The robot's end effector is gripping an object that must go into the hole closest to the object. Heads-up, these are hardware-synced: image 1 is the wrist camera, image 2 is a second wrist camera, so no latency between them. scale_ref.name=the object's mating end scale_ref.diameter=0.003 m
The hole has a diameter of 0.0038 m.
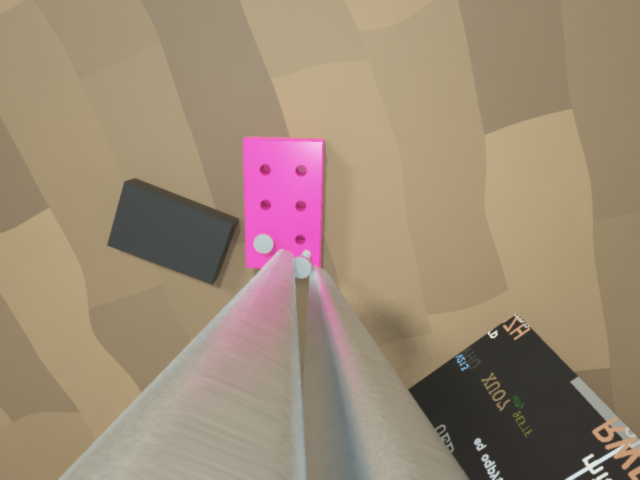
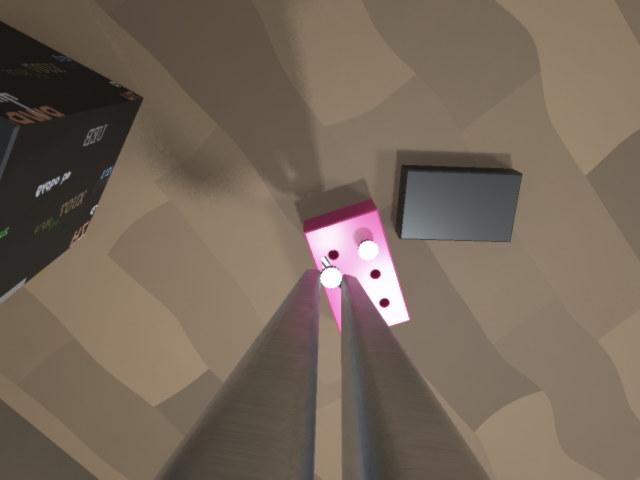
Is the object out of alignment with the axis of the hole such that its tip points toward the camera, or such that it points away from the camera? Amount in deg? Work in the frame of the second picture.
toward, 1°

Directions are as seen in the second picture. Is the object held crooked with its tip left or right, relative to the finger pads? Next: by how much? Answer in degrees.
left, 8°

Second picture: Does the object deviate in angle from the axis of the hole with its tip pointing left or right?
left

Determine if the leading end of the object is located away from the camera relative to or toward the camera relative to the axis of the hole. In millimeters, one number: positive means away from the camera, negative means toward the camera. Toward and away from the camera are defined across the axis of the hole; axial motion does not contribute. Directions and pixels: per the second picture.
-2.0

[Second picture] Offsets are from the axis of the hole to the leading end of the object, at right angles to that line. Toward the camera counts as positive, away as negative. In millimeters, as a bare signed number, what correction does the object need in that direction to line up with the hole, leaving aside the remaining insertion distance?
-2.0

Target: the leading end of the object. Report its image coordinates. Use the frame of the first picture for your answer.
(306, 254)

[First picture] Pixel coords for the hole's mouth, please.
(300, 240)

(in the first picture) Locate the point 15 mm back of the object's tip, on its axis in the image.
(300, 267)

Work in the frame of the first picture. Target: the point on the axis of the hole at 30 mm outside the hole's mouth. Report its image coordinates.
(294, 267)

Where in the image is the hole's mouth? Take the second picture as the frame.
(333, 254)

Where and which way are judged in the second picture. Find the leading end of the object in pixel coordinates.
(325, 259)

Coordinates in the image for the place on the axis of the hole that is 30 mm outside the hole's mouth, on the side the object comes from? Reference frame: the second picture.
(339, 288)

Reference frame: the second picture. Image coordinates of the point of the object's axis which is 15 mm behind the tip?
(331, 276)

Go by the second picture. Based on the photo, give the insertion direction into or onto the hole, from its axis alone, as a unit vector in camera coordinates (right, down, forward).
[-0.04, -0.33, 0.94]

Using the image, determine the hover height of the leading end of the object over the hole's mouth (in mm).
8.7 mm

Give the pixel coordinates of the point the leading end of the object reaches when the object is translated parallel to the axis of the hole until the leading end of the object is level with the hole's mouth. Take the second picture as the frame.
(324, 251)

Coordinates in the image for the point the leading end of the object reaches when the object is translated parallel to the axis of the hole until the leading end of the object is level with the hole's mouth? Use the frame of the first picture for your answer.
(307, 246)
